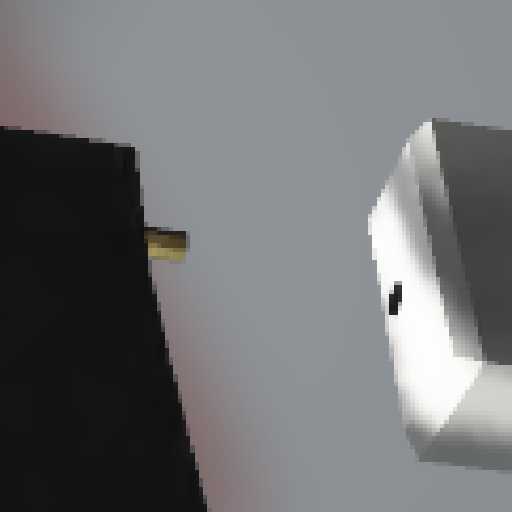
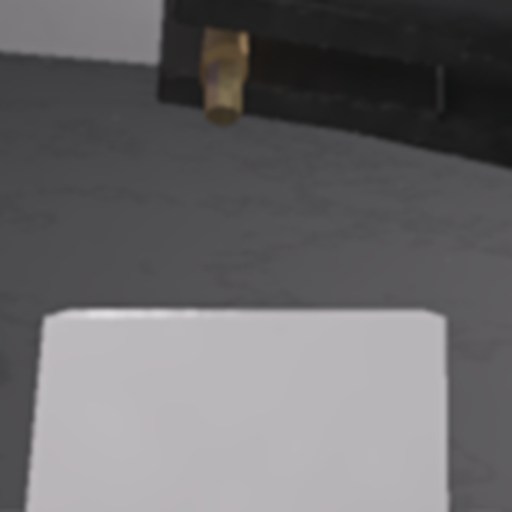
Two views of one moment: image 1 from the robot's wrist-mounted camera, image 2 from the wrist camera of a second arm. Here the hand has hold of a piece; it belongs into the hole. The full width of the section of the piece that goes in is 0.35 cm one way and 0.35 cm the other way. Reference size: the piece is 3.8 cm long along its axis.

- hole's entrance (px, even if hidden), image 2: [249, 329]
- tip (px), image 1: [184, 247]
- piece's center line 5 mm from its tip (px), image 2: [223, 76]
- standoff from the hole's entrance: 25 mm
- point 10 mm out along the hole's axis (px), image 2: [252, 241]
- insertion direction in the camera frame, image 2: [0.00, 0.91, -0.42]
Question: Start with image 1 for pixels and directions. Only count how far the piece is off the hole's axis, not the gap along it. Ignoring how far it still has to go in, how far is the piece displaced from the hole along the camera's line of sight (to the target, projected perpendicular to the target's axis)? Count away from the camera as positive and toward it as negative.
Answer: +3 mm
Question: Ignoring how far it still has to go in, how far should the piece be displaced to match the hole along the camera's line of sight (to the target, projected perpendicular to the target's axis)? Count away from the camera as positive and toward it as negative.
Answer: -3 mm
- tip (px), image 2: [222, 116]
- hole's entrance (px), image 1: [395, 298]
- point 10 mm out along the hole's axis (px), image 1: [312, 286]
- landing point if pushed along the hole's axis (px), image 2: [212, 328]
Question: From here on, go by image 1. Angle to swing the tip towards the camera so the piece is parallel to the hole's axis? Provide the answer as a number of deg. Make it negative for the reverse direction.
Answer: -1
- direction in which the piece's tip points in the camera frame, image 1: [0.99, 0.15, 0.08]
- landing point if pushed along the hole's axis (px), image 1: [390, 277]
